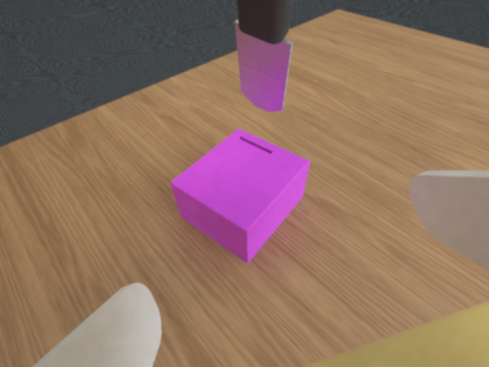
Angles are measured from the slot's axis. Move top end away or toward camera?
away

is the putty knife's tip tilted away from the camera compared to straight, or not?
yes

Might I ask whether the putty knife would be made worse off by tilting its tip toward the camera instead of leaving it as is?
No

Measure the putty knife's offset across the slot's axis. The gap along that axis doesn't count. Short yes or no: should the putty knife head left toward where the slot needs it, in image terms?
Yes

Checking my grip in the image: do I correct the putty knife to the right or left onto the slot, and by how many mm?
Left, 3.8 mm

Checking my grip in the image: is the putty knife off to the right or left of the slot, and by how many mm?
Right, 3.8 mm

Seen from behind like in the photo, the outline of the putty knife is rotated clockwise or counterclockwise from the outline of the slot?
counterclockwise

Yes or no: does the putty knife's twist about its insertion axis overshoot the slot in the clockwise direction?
No
